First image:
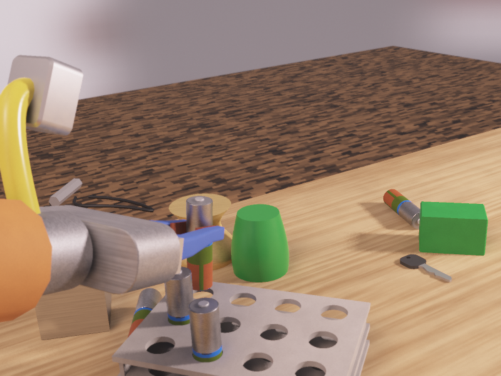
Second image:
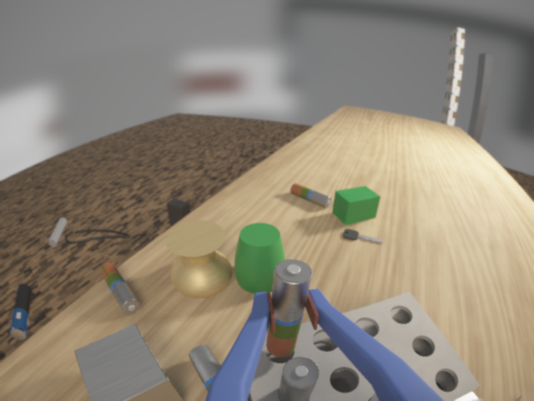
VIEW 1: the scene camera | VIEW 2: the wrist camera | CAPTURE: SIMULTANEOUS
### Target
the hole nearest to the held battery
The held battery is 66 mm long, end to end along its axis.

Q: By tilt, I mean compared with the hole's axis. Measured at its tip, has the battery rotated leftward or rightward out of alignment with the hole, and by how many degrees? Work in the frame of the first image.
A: Leftward, 4°
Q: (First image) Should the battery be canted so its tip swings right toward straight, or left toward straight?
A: Right
